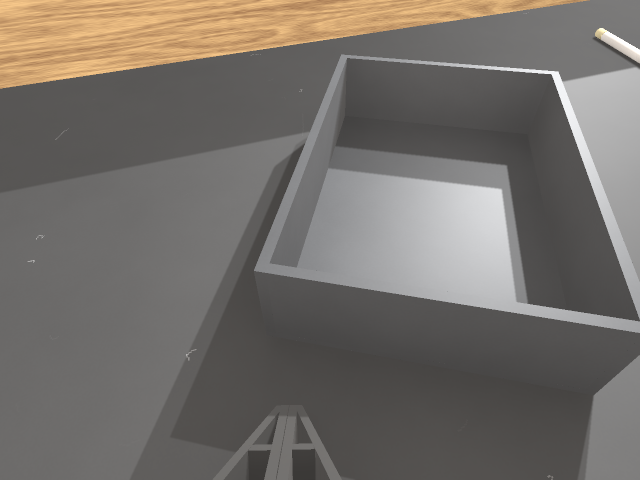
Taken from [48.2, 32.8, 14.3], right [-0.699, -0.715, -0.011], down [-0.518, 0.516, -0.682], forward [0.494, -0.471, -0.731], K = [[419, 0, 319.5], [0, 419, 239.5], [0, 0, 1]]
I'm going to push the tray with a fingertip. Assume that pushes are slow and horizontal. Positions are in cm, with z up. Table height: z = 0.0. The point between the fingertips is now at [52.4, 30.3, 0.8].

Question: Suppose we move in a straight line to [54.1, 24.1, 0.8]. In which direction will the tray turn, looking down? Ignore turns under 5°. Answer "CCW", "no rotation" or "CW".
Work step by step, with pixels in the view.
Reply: The push goes from [289, 426] to [376, 283].
In the view, it goes mostly up.
The center of mass is at [433, 193]. Projected to the push's height, it's at [431, 201].
The push's line passes through the center of mass.
Pushing up, through the center of mass, slides it with almost no turn.
Answer: no rotation
